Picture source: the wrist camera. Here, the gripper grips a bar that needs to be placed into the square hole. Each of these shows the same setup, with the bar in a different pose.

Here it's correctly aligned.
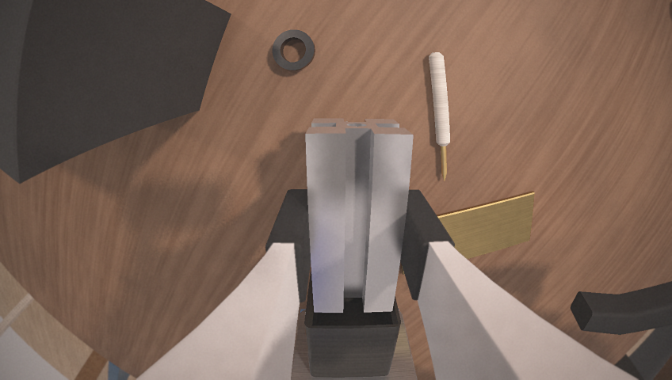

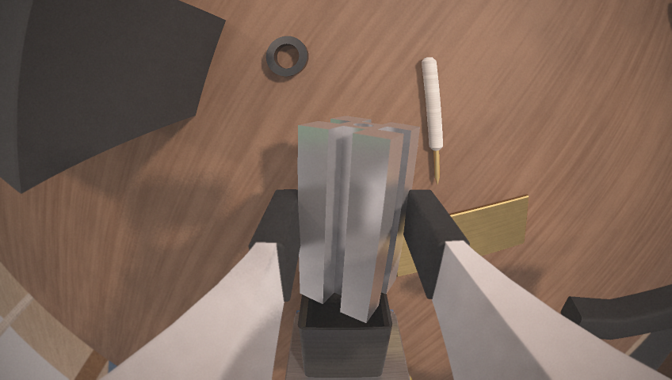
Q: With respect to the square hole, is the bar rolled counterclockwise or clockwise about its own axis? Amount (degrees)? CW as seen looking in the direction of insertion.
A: Clockwise, 31 degrees

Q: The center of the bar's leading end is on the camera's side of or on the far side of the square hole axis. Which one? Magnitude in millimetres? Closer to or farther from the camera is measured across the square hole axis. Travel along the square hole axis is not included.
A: Camera's side, 1.1 mm

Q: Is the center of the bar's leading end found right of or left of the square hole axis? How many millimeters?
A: Right, 2.3 mm

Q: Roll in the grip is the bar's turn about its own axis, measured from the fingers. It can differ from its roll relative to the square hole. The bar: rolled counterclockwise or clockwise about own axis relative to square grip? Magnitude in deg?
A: Clockwise, 31 degrees

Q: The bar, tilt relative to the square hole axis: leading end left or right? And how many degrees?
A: Left, 3 degrees

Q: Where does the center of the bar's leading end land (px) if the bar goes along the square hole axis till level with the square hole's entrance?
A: [349, 299]

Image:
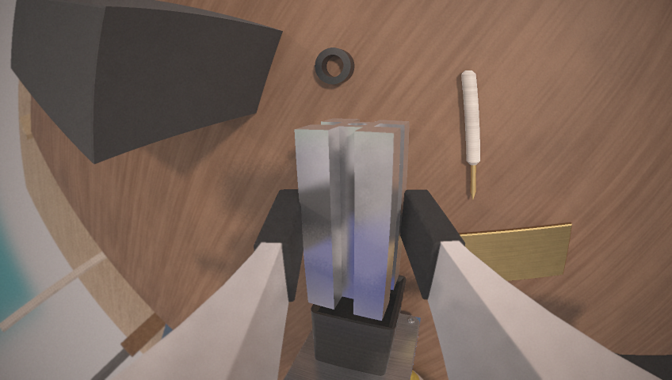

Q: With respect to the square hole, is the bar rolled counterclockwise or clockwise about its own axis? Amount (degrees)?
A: Clockwise, 3 degrees

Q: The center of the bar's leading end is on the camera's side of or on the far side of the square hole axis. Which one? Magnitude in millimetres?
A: Camera's side, 9.9 mm

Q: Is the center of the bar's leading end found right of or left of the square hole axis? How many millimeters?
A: Left, 2.6 mm

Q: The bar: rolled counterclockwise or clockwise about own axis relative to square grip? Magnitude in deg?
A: Clockwise, 22 degrees

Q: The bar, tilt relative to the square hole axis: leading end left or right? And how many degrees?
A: Right, 1 degree

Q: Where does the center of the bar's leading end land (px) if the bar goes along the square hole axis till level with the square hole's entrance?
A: [355, 308]

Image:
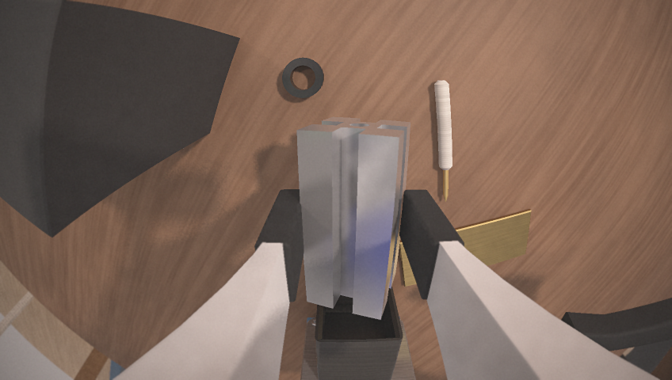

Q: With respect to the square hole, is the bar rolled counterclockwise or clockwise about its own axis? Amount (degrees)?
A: Clockwise, 20 degrees

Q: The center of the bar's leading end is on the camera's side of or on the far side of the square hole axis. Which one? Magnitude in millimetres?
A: Camera's side, 3.1 mm

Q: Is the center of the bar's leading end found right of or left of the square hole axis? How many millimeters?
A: Left, 2.1 mm

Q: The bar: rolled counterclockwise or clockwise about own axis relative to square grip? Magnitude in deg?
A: Clockwise, 20 degrees

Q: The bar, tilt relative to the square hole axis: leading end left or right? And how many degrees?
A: 0 degrees

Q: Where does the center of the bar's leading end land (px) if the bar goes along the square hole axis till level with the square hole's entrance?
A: [352, 314]

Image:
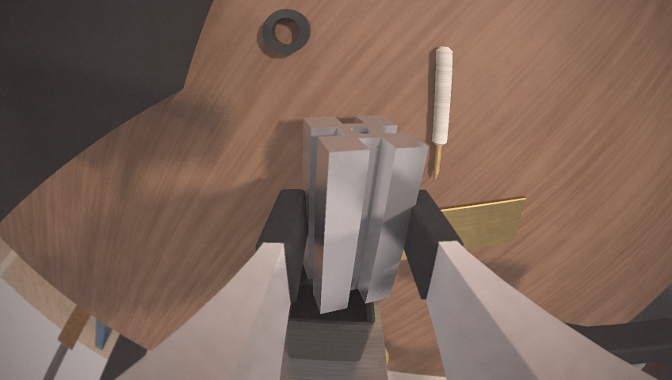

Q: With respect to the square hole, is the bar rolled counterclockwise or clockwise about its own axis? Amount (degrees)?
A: Counterclockwise, 19 degrees

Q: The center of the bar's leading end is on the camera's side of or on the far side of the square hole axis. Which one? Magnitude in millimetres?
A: Far side, 1.8 mm

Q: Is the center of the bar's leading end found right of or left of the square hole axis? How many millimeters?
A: Right, 5.5 mm

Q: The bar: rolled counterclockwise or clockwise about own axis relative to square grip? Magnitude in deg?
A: Counterclockwise, 18 degrees

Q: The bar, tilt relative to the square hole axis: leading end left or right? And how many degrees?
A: Right, 1 degree

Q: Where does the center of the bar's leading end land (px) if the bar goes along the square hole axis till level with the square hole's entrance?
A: [342, 286]

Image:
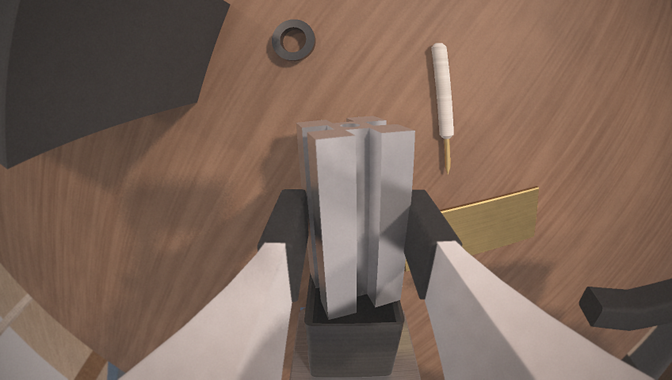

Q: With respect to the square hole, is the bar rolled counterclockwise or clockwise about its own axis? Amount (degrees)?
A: Counterclockwise, 17 degrees

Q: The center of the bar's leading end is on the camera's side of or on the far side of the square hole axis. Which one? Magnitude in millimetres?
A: Far side, 3.0 mm

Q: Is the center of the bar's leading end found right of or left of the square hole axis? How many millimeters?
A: Left, 0.3 mm

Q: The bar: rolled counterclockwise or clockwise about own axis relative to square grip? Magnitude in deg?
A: Counterclockwise, 17 degrees

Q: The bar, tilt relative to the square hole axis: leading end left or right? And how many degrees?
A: Right, 2 degrees

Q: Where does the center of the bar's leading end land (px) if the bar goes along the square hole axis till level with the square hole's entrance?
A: [352, 287]

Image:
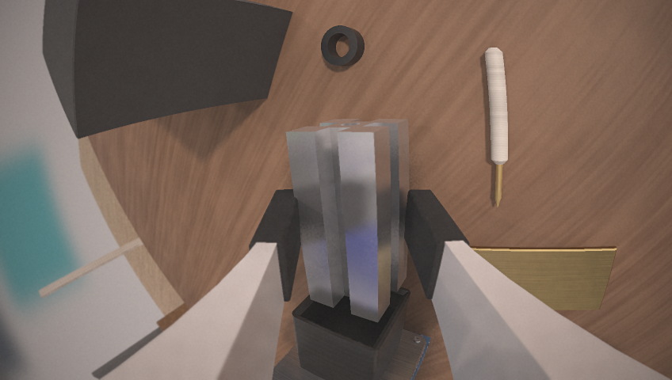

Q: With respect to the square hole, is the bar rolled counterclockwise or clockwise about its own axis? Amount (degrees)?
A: Clockwise, 1 degree

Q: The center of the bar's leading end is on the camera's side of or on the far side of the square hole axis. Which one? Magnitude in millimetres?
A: Far side, 5.4 mm

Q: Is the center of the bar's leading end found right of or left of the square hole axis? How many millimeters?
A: Right, 2.2 mm

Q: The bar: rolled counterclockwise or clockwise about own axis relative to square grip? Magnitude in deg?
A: Clockwise, 31 degrees

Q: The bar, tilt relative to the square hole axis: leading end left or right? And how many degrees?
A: Right, 5 degrees

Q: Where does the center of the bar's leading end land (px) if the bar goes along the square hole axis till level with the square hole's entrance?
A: [359, 294]

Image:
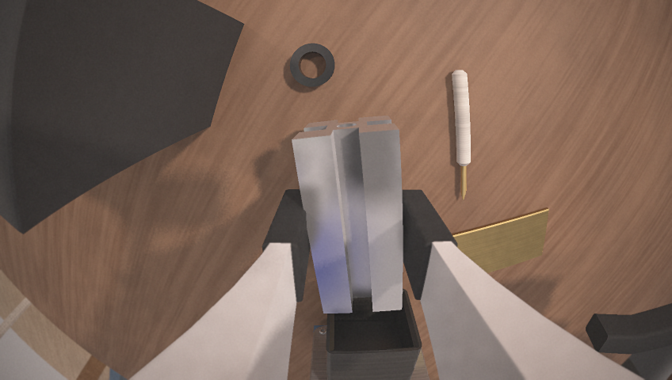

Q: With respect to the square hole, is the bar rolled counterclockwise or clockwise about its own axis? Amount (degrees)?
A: Clockwise, 4 degrees

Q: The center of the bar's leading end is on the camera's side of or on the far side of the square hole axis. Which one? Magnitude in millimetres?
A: Far side, 6.3 mm

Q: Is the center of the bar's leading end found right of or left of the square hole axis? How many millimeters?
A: Left, 4.9 mm

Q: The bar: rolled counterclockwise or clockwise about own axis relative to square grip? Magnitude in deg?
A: Clockwise, 4 degrees

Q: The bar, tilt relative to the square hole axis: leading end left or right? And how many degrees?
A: Right, 7 degrees

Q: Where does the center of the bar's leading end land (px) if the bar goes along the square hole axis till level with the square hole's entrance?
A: [361, 307]
